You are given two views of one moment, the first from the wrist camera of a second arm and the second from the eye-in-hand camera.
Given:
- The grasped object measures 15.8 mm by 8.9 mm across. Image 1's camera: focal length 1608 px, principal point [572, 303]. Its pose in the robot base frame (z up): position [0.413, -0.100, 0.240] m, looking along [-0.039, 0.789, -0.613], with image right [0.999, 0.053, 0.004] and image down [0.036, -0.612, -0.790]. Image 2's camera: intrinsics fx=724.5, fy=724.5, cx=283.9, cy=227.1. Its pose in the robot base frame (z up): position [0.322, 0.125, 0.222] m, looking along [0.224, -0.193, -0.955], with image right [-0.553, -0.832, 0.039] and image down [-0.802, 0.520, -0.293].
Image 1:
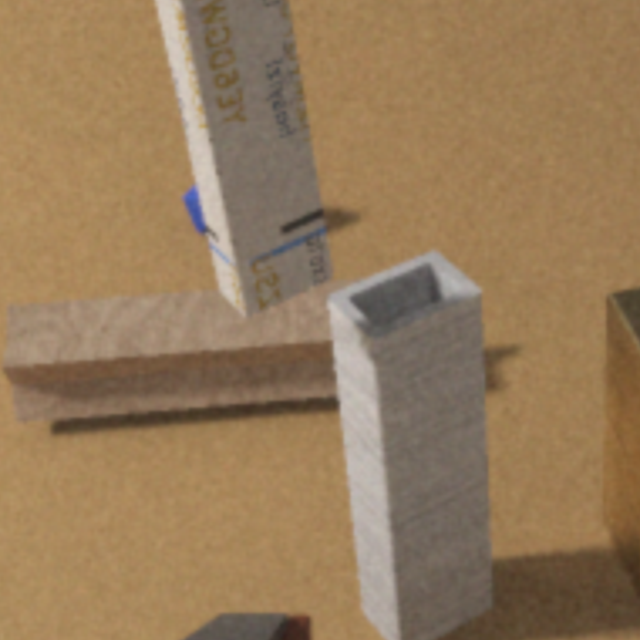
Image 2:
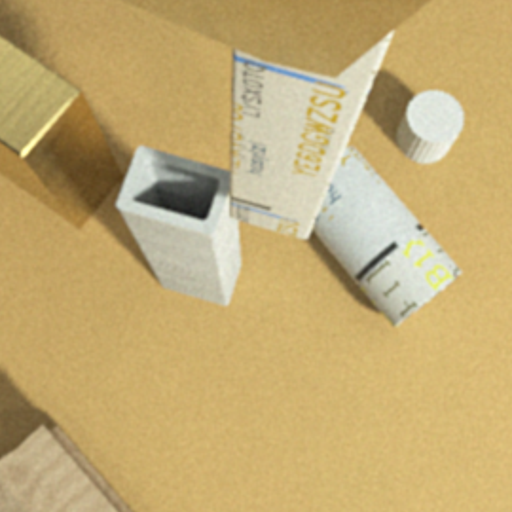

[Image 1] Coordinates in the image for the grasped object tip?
[277, 286]
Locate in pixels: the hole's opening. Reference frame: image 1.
[404, 293]
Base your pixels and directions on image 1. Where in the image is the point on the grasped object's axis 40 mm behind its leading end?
[235, 63]
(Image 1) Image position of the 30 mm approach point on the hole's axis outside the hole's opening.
[393, 139]
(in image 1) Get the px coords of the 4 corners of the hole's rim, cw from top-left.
[345, 297], [430, 261], [463, 289], [377, 328]
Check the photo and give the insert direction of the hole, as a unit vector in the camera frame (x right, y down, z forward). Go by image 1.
[0.00, 0.79, 0.61]
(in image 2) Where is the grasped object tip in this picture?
[273, 208]
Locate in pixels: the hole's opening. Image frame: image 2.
[175, 189]
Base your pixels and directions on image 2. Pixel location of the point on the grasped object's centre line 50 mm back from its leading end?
[298, 92]
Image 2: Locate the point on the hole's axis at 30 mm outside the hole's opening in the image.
[157, 129]
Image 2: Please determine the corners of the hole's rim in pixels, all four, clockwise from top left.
[145, 157], [221, 179], [206, 222], [129, 200]
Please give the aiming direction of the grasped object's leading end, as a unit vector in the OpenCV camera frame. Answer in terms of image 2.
[-0.08, 0.27, 0.96]
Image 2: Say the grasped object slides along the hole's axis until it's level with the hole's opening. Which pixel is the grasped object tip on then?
[272, 224]
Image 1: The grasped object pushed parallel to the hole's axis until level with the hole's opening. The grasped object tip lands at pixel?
[284, 338]
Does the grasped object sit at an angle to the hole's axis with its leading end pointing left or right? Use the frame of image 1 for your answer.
Right
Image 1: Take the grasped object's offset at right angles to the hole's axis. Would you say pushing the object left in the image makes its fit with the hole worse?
Yes
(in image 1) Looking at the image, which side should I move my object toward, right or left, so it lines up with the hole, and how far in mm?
Right, 20.0 mm
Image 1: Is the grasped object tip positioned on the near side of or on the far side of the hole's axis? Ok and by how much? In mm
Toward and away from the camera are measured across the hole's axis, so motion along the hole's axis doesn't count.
Near side, 8.6 mm
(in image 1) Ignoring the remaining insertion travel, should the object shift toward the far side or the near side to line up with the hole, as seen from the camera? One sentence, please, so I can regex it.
It should shift toward the far side.
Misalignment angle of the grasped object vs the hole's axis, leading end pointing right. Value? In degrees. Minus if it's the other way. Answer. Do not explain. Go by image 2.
-2
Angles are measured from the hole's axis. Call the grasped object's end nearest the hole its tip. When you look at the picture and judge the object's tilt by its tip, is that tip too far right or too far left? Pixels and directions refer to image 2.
The tip is too far left.
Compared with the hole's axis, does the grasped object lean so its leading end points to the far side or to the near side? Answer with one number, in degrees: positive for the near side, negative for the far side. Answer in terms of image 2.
-1
